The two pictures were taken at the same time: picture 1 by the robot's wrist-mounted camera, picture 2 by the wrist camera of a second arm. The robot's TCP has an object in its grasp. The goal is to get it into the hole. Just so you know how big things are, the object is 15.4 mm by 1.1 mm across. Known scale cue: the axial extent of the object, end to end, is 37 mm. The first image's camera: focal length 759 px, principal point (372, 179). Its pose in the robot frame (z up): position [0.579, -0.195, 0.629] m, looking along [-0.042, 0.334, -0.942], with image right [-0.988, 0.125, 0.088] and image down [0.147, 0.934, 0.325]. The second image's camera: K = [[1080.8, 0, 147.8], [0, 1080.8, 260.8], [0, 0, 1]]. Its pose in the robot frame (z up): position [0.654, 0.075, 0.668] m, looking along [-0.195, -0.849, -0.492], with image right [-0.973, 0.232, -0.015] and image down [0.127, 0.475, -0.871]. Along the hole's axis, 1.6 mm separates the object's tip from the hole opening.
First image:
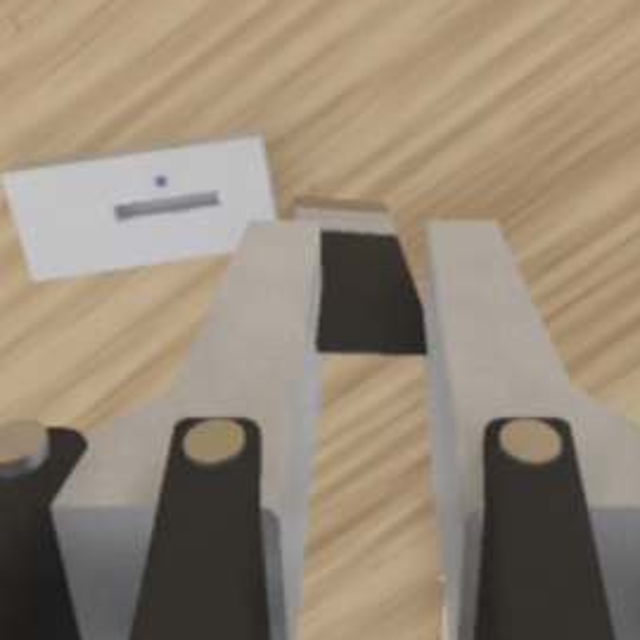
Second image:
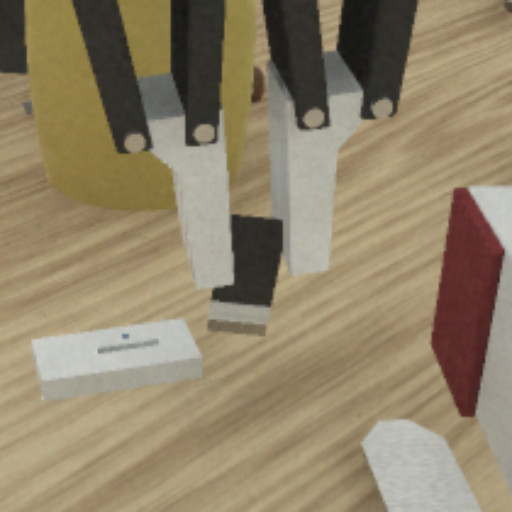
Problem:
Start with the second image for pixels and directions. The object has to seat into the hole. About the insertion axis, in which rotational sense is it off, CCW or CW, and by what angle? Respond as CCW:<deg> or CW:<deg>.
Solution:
CW:16
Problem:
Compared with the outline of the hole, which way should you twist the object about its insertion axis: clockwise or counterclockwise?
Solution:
Twist it counterclockwise.
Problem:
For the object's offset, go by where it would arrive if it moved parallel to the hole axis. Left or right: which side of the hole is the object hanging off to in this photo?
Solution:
right
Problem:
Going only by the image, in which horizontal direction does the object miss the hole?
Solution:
Rightward
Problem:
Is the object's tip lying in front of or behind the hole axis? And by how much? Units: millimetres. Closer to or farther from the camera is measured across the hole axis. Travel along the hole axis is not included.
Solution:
4.2 mm behind
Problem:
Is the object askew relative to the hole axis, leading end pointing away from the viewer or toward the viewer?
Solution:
away
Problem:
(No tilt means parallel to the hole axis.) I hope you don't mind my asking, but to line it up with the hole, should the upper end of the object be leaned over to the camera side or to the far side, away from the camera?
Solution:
Far side
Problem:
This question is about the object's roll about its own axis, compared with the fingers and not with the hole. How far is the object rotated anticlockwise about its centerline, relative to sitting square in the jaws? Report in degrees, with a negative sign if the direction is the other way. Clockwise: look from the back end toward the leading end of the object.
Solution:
-10
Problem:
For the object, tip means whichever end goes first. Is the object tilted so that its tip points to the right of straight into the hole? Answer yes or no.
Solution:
no
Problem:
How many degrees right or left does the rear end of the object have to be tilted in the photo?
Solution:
6° left.
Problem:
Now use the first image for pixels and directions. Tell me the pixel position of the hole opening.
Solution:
(167, 205)
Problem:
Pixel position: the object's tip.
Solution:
(339, 201)
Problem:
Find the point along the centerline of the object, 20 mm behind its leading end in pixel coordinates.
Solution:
(358, 271)
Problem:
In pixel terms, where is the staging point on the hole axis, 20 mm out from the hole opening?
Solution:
(142, 257)
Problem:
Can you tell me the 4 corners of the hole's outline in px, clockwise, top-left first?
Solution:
(113, 206), (216, 191), (219, 205), (117, 220)
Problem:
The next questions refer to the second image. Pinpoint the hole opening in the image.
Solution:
(129, 345)
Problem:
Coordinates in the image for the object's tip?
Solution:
(235, 332)
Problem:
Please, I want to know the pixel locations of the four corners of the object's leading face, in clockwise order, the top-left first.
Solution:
(206, 327), (265, 333), (265, 336), (206, 330)
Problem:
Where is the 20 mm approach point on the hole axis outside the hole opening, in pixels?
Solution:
(127, 279)
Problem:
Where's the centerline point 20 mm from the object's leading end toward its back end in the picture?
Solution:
(246, 272)
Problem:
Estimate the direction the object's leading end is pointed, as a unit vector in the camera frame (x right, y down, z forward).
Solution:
[-0.08, 0.78, 0.62]
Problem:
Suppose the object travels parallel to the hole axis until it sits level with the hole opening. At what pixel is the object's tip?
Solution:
(235, 337)
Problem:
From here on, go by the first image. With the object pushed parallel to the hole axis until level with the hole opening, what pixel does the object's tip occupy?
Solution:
(339, 198)
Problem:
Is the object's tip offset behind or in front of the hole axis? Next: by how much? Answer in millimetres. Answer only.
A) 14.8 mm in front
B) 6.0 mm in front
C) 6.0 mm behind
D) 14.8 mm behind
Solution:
B
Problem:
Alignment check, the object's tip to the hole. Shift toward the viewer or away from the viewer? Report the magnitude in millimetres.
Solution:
6.0 mm away
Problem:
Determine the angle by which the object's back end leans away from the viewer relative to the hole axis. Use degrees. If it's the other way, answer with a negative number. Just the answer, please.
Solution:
8
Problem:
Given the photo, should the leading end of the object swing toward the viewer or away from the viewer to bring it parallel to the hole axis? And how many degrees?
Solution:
8° away
